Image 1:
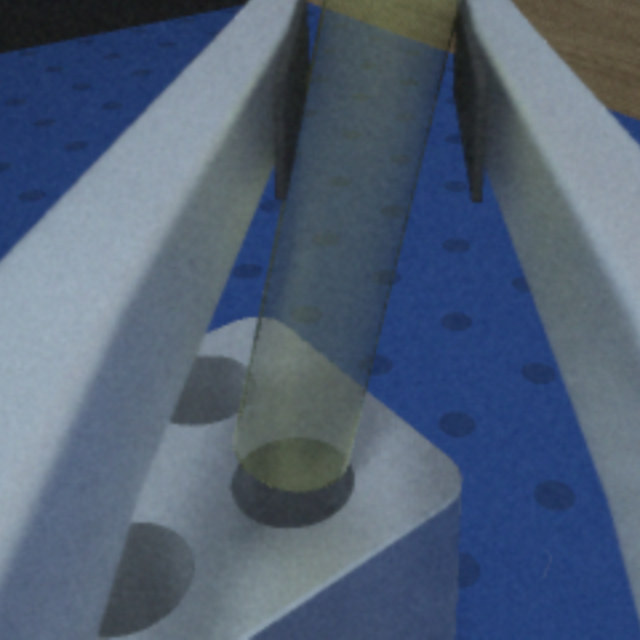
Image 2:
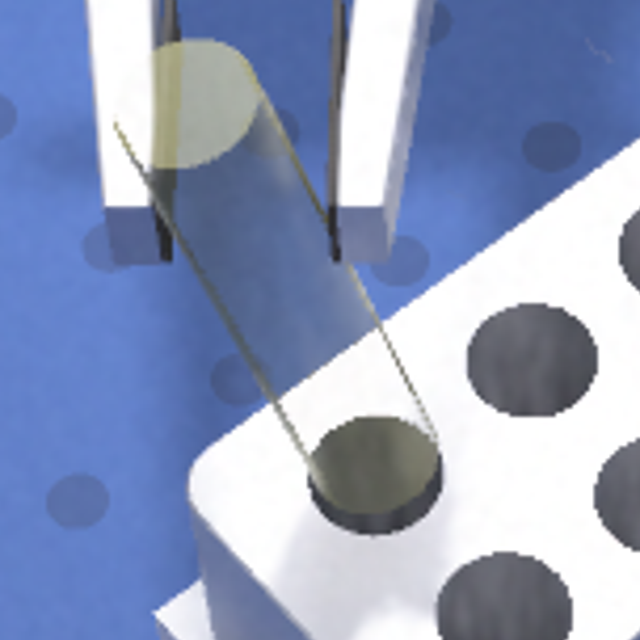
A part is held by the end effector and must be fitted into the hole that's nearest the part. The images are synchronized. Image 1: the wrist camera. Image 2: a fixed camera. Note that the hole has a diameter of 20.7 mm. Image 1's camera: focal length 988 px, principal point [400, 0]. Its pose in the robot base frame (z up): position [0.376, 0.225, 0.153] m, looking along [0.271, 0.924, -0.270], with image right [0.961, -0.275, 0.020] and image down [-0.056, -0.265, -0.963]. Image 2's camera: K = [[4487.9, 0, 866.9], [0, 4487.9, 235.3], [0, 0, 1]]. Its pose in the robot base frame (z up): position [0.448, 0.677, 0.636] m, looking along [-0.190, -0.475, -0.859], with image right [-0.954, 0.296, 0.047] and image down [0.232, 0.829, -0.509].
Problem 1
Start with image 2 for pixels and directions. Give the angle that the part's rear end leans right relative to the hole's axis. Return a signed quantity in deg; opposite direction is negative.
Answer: -11

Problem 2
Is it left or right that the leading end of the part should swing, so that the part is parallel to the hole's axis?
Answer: left

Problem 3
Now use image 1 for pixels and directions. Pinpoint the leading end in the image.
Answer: [290, 451]

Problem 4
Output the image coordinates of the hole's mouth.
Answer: [293, 480]

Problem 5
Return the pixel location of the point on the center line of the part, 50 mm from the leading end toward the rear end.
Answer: [351, 182]

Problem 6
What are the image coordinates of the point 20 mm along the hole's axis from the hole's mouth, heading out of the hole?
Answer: [292, 378]

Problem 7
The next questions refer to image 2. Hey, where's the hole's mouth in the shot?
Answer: [376, 474]

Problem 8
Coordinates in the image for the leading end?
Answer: [376, 458]

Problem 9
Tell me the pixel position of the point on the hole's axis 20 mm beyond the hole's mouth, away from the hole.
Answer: [369, 411]

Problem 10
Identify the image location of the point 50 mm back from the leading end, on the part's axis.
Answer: [290, 299]

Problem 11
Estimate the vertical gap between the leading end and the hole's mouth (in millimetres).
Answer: 5.7 mm

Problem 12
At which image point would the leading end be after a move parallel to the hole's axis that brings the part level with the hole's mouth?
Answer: [378, 475]

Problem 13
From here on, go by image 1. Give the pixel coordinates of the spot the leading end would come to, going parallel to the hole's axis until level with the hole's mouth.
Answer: [291, 479]
